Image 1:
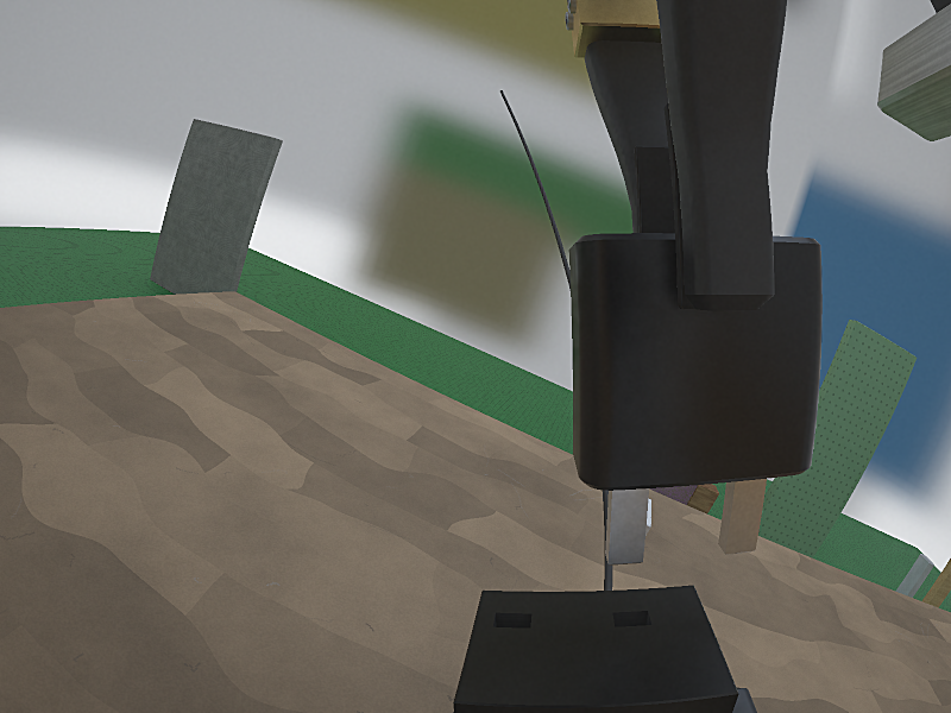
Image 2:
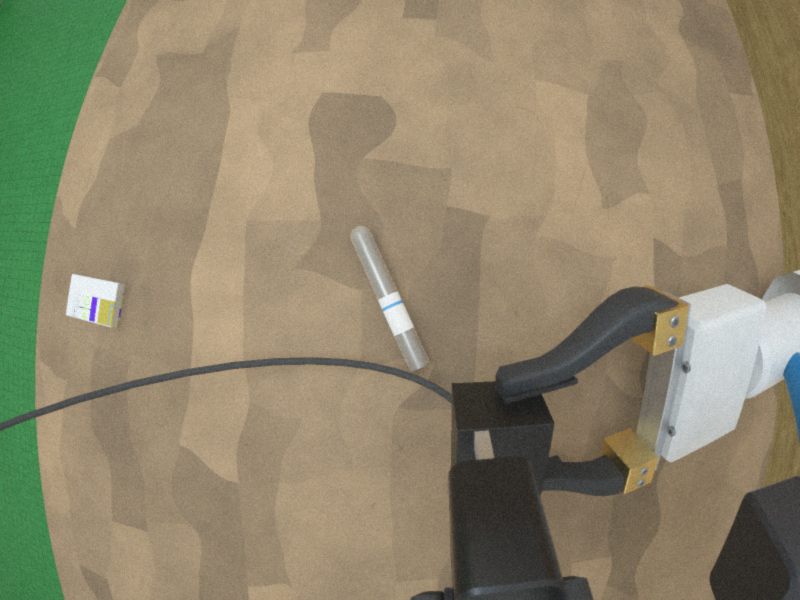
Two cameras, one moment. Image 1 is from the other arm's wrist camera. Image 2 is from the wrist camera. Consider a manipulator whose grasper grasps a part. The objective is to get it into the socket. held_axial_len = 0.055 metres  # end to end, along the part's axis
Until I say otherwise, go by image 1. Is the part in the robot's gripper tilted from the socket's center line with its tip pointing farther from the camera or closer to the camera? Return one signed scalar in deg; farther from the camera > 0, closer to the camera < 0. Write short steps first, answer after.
If it were straight, the part would be seen about 60° from end-on
It's seen about 60° from end-on
Its rear end leans 60 - 60 = 0°
=> 0
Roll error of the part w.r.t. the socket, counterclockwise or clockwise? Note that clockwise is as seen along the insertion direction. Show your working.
Across its tip, its midline runs from [606, 561] to [751, 547]
Matched to the socket, that would run from [606, 559] to [752, 548]
So it's rolled about 2° counterclockwise
=> counterclockwise
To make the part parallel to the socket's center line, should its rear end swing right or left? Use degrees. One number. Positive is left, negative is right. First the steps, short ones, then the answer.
Tip at [681, 555]
30 mm back along its center line: [695, 395]
If it were straight, that would be at [695, 395]
The difference has a component of 0.1 px left
At about 5.86 px/mm, that's 0.1 / 5.86 = 0.0 mm
Its rear end leans asin(0.0 / 30) = 0° that way
=> 0
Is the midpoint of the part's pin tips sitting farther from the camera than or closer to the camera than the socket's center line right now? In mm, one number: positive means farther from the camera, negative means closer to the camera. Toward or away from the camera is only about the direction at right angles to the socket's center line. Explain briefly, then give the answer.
Image 1: tip at [681, 555], socket at [572, 620]
Image 2: tip at [480, 465], socket at [484, 484]
Let g be the gap along the axis, d the offset away from image 1's camera, and s the offset to the right in image 1
s ≈ 18.9 mm
In image 1 it looks 11.8 mm out along the axis: 0.79 g + 0.61 d - 0.08 s = 11.8
In image 2 it looks -0.2 mm across the axis (right is positive): -0.94 d + 0.35 s = -0.2
Solving: g = 11.3 mm, d = 7.2 mm
=> 7.2
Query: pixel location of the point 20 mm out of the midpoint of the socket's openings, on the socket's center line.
[576, 527]
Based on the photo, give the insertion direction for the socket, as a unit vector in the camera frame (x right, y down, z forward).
[0.04, 0.99, 0.13]
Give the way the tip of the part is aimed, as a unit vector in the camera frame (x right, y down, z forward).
[0.04, 0.99, 0.13]
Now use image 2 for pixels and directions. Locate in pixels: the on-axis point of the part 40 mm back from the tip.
[496, 576]
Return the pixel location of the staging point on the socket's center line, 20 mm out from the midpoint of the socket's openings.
[491, 527]
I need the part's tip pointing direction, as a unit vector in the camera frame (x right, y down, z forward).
[0.05, -0.34, 0.94]
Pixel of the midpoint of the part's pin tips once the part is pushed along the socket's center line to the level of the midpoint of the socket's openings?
[476, 442]
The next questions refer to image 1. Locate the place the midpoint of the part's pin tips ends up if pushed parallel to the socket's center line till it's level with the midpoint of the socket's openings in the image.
[674, 604]
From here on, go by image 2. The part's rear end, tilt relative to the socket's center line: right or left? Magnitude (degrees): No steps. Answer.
0°
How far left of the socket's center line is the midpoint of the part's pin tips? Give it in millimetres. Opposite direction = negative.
0.2
